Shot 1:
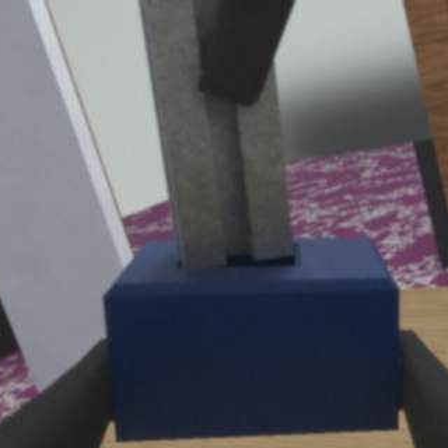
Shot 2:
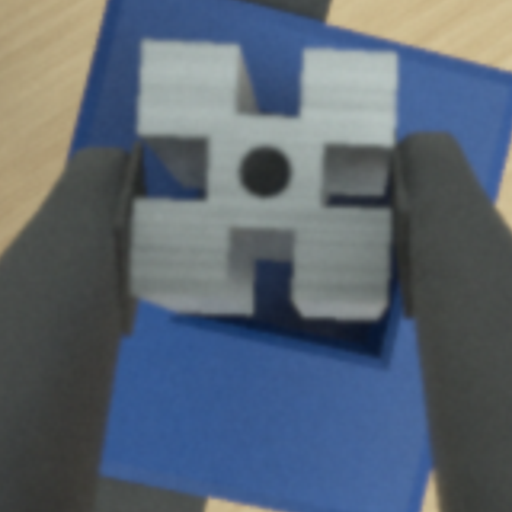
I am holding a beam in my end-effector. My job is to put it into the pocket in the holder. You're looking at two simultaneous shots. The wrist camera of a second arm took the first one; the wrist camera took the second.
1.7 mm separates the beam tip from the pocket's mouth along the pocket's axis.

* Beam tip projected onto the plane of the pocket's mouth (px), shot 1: (233, 257)
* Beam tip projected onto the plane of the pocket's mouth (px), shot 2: (282, 216)
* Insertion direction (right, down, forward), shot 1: [-0.01, 0.96, 0.28]
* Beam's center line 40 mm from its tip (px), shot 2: (268, 180)
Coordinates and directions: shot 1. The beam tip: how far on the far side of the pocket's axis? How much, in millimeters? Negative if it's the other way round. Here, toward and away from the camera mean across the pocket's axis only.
-2.7
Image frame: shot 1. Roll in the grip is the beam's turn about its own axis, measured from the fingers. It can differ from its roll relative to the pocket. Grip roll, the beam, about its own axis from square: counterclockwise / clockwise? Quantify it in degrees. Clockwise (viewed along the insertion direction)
Clockwise, 6°
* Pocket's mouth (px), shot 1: (241, 254)
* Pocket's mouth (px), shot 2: (305, 237)
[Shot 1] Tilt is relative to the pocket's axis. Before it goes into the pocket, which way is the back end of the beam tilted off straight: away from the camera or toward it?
The back end is tilted 5° toward the camera.
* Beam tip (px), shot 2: (282, 217)
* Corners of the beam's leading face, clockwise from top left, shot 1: (175, 243), (273, 230), (294, 255), (185, 270)
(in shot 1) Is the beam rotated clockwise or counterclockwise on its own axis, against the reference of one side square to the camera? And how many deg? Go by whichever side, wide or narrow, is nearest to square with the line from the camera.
Counterclockwise, 7°
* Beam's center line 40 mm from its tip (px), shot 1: (204, 30)
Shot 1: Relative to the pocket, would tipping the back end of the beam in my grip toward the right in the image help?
Yes
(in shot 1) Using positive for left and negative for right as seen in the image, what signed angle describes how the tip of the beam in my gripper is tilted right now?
-4°
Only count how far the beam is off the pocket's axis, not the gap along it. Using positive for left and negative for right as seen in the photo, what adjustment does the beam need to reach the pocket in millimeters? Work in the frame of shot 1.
-1.6 mm
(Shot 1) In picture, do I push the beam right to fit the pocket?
Yes
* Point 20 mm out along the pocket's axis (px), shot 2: (315, 242)
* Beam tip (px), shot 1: (232, 249)
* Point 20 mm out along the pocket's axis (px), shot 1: (236, 151)
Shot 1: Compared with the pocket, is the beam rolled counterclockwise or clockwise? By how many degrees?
Counterclockwise, 11°
